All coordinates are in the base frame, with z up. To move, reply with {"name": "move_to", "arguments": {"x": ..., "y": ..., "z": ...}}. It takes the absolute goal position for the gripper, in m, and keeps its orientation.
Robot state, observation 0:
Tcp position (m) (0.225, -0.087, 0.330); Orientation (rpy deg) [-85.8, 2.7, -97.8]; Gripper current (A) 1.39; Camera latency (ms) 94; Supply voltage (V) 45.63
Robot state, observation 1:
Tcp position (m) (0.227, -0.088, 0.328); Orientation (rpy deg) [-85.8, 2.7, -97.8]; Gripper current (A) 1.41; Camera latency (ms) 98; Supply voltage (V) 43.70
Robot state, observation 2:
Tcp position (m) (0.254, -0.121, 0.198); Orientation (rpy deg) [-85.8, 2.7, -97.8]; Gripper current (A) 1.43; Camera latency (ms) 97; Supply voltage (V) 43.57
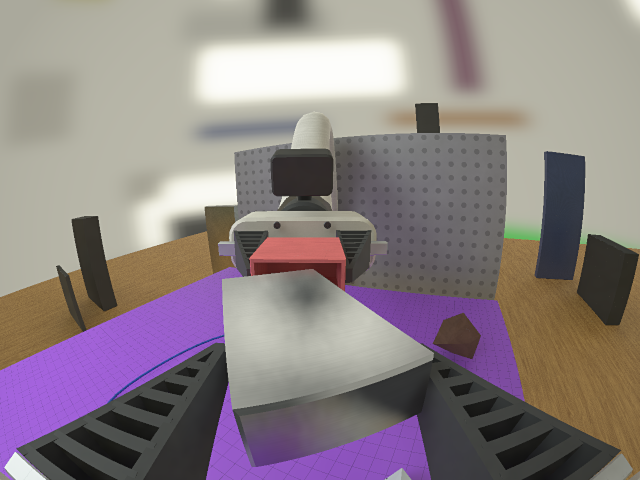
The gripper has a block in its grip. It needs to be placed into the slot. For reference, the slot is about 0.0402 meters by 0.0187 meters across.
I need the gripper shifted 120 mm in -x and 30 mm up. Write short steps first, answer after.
Now at (0.254, -0.121, 0.198)
Move by (-0.120, 0.000, 0.030)
x: 0.254 - 0.120 = 0.134
y: -0.121 + 0.000 = -0.121
z: 0.198 + 0.030 = 0.228
=> {"name": "move_to", "arguments": {"x": 0.134, "y": -0.121, "z": 0.228}}
